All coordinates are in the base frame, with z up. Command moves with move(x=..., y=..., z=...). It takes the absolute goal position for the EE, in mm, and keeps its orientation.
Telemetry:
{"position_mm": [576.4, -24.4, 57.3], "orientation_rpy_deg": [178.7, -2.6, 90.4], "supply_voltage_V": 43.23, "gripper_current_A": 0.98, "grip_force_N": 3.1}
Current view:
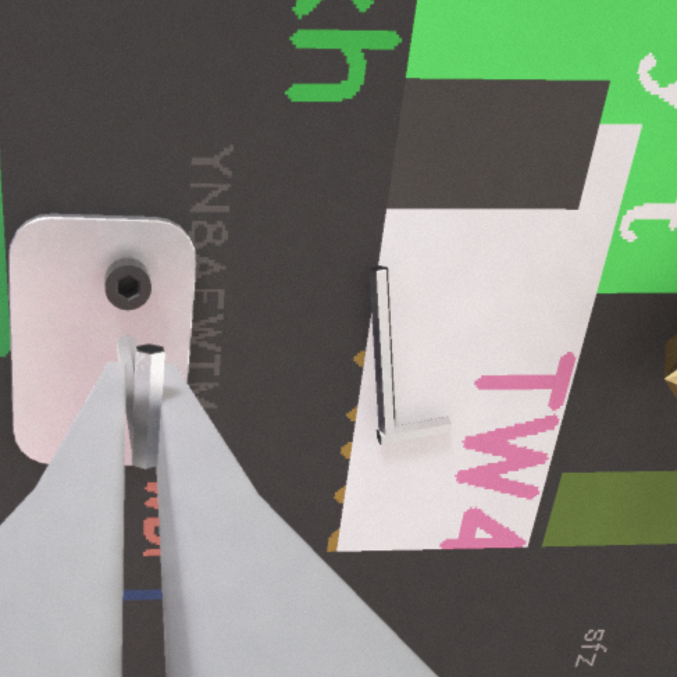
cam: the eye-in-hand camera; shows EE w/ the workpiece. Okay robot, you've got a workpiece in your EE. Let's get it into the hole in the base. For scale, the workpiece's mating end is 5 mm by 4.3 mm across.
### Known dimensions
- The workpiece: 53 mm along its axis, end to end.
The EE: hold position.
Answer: move(x=576.4, y=-24.4, z=57.3)
